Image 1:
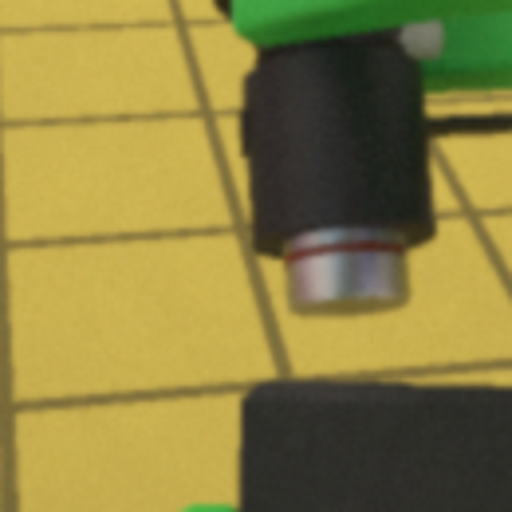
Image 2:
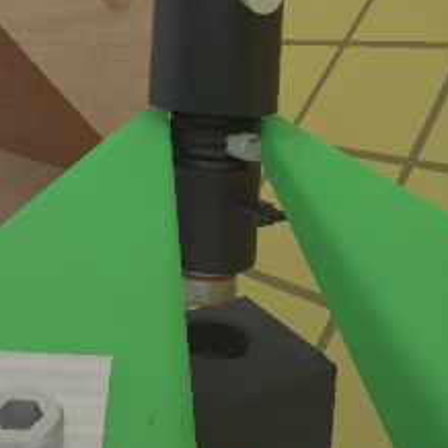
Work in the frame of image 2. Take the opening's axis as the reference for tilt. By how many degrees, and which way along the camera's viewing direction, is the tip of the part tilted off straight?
6° toward the camera
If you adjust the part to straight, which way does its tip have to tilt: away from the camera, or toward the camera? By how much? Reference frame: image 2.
Away from the camera, 6 degrees
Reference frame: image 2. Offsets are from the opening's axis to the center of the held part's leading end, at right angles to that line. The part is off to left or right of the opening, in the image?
Left
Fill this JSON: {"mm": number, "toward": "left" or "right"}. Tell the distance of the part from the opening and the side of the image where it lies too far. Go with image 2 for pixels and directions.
{"mm": 3, "toward": "left"}
